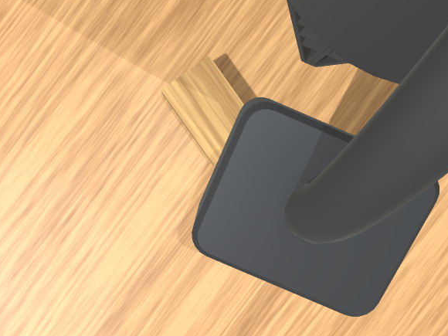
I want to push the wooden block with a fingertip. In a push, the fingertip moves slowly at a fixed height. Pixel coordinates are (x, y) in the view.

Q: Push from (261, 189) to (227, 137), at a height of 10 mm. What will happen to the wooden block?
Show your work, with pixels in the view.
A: In the view, it goes mostly up.
The center of mass is at (211, 112).
The push's line passes through the center of mass.
Pushing up, through the center of mass, slides it with almost no turn.
Answer: It slides along with almost no turn.
